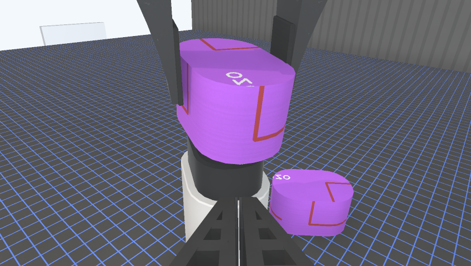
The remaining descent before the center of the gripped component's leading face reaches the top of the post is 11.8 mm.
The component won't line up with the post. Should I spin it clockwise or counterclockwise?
Spin it 10° clockwise.
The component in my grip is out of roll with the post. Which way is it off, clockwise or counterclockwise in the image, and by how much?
Counterclockwise, by 10°.
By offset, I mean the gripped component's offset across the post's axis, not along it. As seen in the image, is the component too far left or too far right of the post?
Too far right
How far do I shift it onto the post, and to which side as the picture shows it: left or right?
1.4 mm to the left
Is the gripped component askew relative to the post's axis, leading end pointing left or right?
left
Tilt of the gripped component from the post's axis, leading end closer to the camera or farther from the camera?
farther
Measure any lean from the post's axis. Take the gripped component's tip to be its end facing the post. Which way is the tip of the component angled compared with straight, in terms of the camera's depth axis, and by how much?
Away from the camera, 5°
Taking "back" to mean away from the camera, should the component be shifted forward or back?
back
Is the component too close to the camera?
Yes.
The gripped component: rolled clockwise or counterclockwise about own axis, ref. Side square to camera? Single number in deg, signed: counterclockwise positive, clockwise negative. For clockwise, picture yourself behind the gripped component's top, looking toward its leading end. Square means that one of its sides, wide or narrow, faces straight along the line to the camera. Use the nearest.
27
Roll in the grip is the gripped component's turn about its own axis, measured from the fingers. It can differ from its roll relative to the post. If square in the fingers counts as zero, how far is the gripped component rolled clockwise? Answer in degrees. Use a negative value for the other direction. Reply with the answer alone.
-10
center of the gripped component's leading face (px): (226, 125)
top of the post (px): (223, 140)
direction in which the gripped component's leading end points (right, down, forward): [-0.08, 0.85, 0.53]
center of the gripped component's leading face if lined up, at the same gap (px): (223, 118)
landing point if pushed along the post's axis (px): (226, 148)
